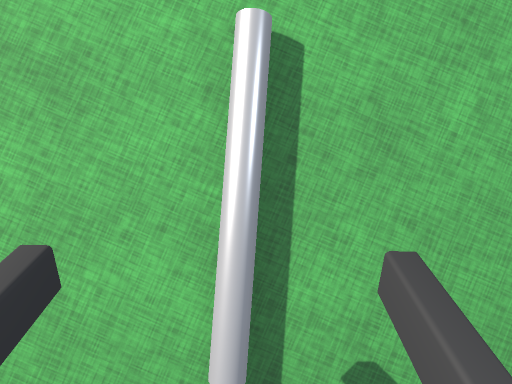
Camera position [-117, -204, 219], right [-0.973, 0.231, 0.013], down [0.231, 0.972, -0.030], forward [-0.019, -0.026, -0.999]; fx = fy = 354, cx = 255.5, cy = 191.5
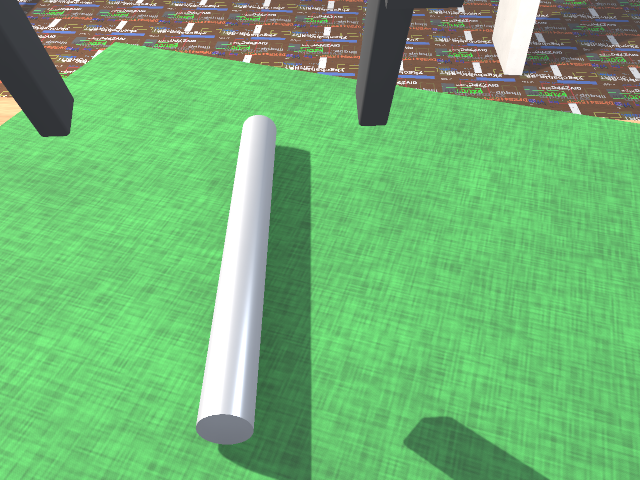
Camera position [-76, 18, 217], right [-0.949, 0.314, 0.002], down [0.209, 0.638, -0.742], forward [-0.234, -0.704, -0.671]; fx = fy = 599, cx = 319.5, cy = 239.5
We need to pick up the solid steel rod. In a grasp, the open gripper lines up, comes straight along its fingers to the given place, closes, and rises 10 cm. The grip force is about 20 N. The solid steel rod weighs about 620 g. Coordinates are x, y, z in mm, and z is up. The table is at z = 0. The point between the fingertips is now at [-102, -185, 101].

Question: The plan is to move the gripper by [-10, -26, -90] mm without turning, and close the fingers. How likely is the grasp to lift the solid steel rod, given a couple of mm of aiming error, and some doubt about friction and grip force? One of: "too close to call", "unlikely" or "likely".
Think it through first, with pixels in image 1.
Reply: Open fingertips: [149, 191] and [330, 195]
Their height above the table: 11 mm
Way in: clear.
The fingers overlap it by 16 mm from their tips.
Width at the pads: 21 mm
Once gripped, the pads press on it about 5° from head-on.
Weight: about 620 g
Center of mass: [240, 195]
The pads can hold that.
Answer: likely
